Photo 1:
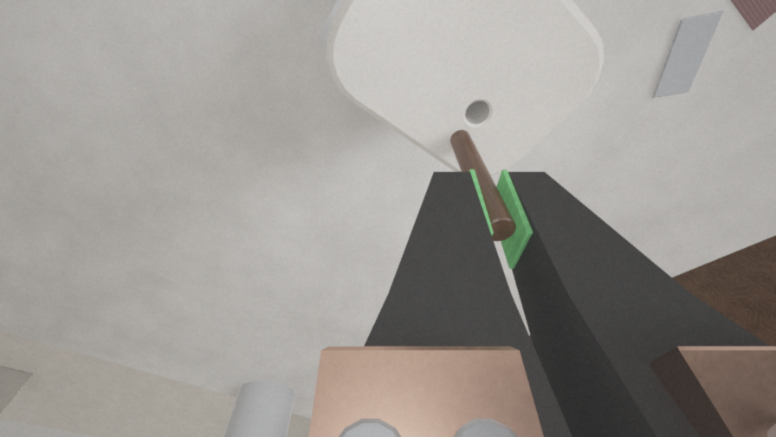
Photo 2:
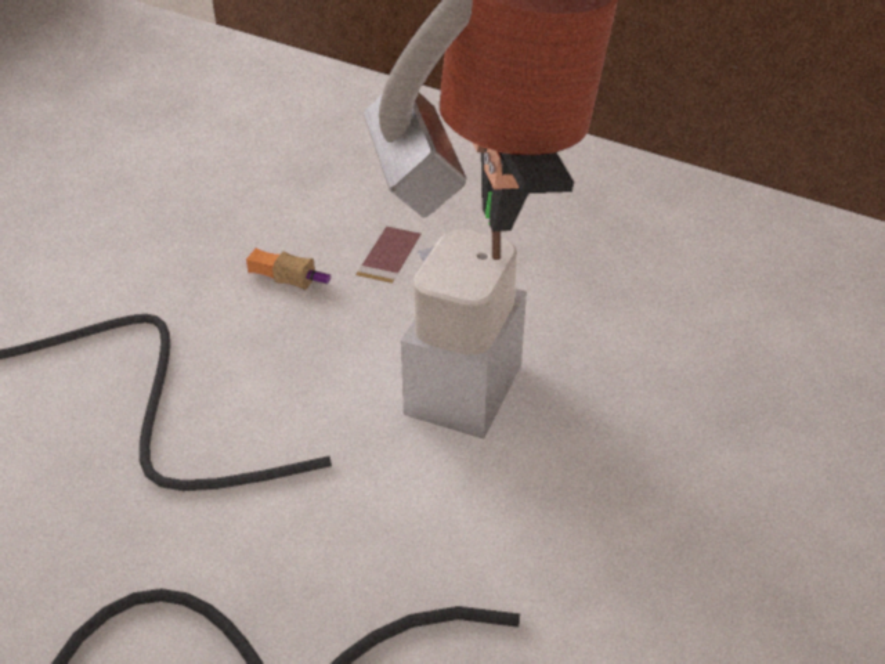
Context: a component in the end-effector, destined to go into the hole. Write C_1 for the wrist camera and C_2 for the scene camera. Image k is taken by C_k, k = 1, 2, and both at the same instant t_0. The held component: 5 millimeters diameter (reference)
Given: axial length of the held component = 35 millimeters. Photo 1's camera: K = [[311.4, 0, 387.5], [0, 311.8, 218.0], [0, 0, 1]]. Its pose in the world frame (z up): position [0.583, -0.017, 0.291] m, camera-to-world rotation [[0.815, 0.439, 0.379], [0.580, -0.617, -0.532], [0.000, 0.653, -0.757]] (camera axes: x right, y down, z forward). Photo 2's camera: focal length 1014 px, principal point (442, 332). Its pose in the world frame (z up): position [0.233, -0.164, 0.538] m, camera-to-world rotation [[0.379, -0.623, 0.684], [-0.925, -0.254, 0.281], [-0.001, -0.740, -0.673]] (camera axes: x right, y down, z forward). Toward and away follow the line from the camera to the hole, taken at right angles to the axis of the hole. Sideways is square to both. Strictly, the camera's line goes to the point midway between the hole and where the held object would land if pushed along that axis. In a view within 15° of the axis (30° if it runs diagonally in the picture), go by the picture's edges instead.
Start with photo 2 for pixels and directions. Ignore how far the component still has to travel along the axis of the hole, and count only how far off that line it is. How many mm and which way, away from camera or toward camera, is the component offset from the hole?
1.4 mm toward the camera.
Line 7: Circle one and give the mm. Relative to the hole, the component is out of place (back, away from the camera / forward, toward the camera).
Forward, toward the camera, 1.4 mm
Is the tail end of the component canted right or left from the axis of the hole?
Left
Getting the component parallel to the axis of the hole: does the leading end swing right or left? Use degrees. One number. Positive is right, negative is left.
-2
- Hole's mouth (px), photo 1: (477, 113)
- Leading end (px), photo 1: (460, 139)
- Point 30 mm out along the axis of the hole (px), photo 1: (517, 186)
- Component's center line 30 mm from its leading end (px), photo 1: (492, 211)
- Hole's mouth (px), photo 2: (482, 255)
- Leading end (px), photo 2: (496, 257)
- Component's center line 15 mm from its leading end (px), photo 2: (496, 233)
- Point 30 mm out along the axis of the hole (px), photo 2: (484, 207)
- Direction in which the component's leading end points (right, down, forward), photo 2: [0.04, 0.74, 0.68]
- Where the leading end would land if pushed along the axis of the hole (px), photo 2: (496, 257)
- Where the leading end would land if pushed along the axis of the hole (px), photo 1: (459, 138)
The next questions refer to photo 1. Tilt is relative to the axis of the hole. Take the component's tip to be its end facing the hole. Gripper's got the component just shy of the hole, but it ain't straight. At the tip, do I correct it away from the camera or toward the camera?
Toward
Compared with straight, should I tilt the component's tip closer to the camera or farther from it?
Closer to the camera.
